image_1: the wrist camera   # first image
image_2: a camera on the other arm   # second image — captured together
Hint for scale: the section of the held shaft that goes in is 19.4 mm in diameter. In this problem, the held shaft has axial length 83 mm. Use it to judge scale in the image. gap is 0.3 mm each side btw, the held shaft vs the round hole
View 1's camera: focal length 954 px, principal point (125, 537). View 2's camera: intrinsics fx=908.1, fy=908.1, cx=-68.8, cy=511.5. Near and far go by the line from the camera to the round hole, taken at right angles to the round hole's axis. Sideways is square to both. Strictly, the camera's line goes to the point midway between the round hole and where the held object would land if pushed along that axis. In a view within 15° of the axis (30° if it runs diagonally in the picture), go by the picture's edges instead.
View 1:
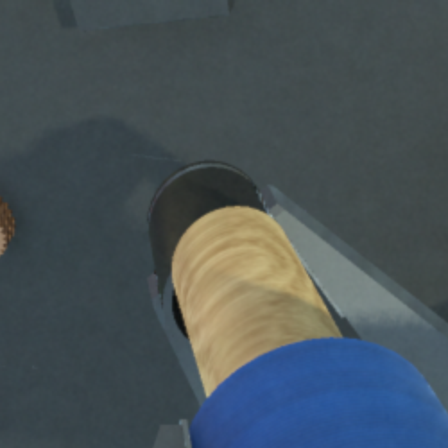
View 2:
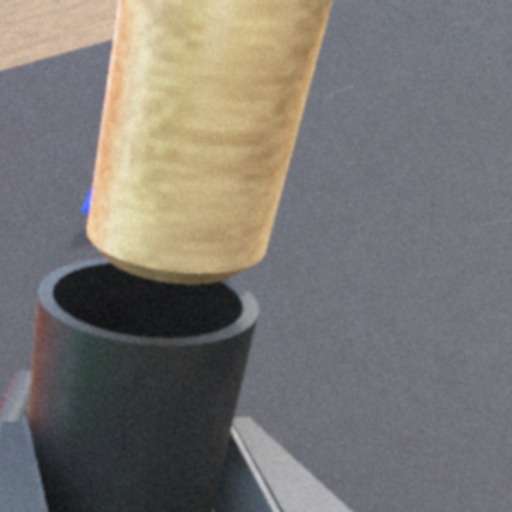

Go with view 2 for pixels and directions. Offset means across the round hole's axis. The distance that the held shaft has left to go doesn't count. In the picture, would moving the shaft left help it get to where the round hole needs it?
Yes
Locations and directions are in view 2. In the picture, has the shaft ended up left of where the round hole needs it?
No
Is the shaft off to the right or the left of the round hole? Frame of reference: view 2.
It's off to the right.
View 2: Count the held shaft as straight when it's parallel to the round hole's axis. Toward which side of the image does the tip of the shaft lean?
Left
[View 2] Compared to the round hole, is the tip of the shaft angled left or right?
Left.
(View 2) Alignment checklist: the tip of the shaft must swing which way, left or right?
right
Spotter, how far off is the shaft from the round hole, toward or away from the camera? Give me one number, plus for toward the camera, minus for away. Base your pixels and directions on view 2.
-7.7 mm
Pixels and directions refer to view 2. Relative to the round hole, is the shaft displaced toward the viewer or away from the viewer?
Away from the viewer
